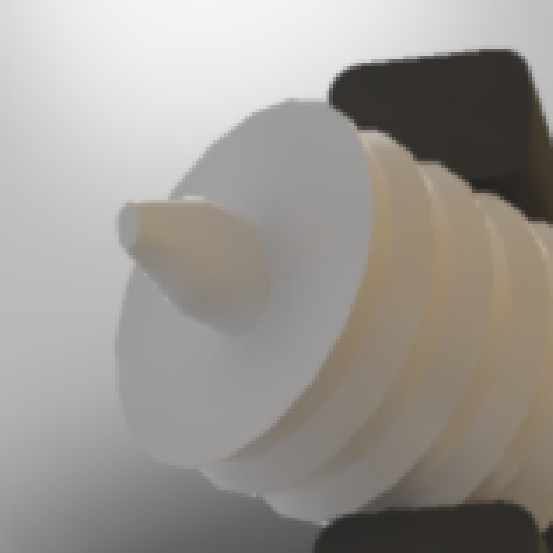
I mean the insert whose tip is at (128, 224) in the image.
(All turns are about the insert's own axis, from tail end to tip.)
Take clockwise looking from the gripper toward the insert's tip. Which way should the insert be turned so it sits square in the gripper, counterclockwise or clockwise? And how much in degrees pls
counterclockwise, 17°
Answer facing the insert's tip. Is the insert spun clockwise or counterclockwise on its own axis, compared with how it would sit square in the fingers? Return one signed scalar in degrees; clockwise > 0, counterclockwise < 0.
-17
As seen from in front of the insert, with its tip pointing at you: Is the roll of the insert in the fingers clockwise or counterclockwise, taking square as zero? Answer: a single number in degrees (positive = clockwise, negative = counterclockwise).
-17
